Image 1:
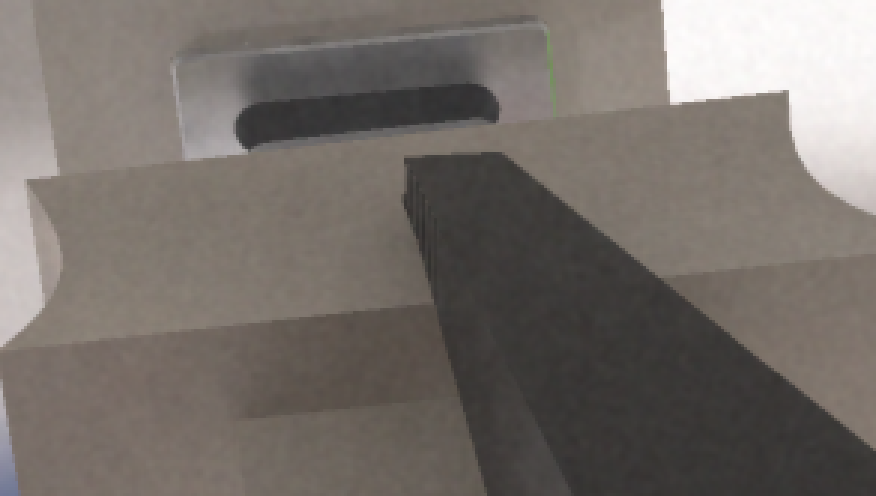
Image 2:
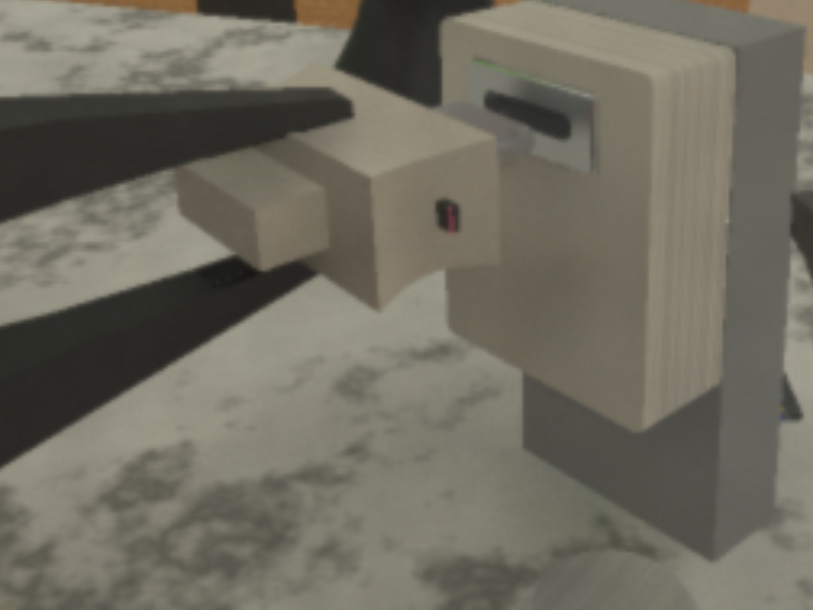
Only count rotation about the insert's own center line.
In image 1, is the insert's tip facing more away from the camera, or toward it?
away

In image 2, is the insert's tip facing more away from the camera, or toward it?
away

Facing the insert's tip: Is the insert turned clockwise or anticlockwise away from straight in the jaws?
clockwise
